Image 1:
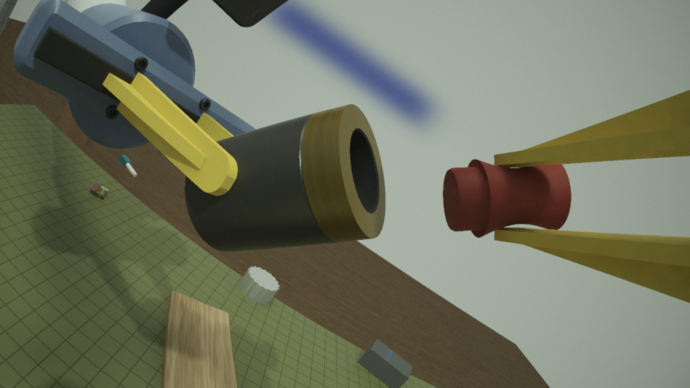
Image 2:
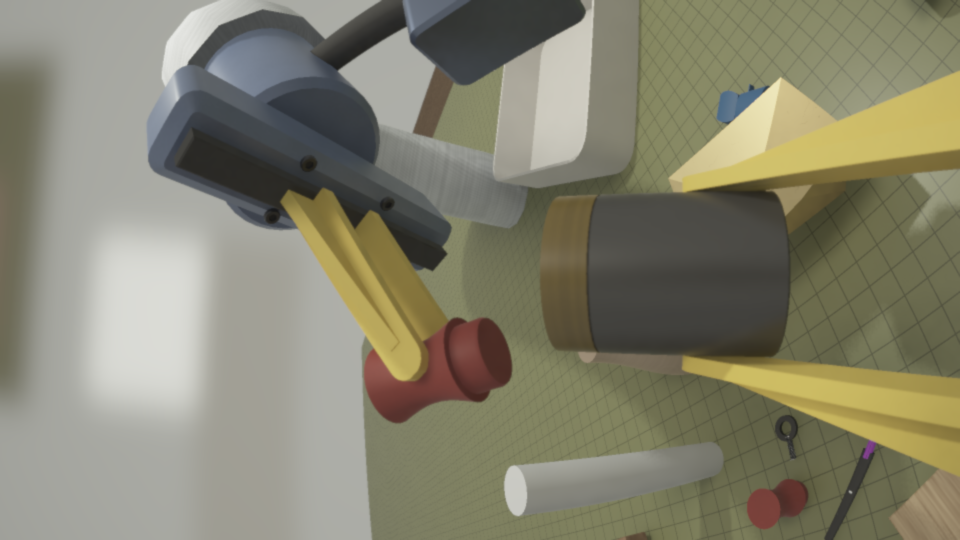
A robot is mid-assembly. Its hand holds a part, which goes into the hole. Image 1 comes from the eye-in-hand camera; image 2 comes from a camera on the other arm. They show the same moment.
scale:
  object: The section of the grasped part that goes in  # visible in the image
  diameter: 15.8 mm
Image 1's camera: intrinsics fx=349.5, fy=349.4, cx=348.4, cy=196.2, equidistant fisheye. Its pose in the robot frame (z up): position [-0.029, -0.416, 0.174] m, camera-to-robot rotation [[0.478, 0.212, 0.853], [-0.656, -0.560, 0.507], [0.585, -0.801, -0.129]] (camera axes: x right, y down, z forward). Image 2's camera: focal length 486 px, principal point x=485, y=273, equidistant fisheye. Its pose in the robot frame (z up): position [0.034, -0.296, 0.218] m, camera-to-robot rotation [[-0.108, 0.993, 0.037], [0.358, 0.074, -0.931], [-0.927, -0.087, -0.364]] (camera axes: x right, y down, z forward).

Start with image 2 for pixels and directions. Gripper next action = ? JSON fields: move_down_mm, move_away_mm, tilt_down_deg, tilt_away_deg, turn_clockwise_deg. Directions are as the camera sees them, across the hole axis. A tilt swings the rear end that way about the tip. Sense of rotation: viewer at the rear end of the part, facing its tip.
{"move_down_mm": -16.0, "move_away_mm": -6.4, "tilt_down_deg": -21, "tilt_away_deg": -2, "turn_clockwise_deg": 0}
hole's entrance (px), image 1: x=366, y=170
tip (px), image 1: x=450, y=199
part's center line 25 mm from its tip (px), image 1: x=538, y=194
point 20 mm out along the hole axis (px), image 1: x=458, y=154
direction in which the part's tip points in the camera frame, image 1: [-1.00, 0.05, 0.01]
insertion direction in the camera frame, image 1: [-0.93, 0.14, 0.35]
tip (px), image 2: x=495, y=350
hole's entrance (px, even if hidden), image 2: x=562, y=273
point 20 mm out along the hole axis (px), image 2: x=468, y=273
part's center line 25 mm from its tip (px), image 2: x=404, y=379
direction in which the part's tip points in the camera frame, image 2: [0.86, -0.35, -0.38]
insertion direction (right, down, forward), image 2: [0.91, 0.00, -0.40]
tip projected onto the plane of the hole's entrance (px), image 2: x=568, y=354
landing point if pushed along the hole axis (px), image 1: x=388, y=208
